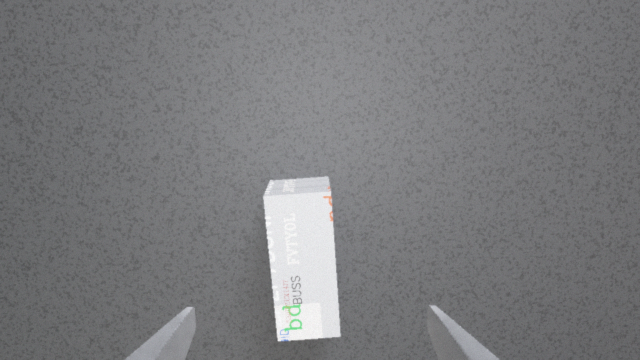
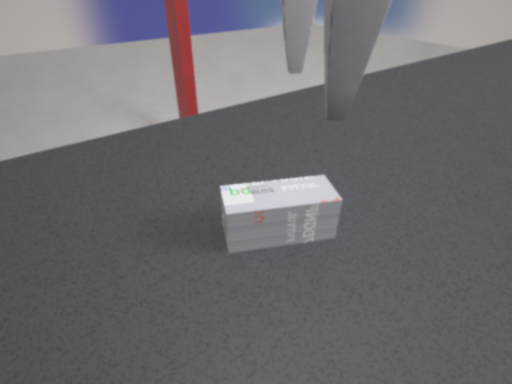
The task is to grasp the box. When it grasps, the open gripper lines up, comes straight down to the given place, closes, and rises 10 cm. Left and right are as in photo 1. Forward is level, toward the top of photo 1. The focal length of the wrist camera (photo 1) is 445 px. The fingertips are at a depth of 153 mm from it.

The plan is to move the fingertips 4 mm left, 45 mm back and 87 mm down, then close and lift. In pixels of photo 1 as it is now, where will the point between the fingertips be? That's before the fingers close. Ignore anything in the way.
(304, 309)

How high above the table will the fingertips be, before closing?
19 mm

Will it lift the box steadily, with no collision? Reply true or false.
true

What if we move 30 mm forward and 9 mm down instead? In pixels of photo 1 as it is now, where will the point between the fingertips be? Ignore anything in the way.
(311, 226)

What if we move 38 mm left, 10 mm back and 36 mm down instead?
(222, 295)

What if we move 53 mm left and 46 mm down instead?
(191, 263)

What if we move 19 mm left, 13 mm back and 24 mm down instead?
(263, 316)

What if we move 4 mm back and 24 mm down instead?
(312, 295)

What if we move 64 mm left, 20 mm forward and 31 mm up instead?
(69, 311)
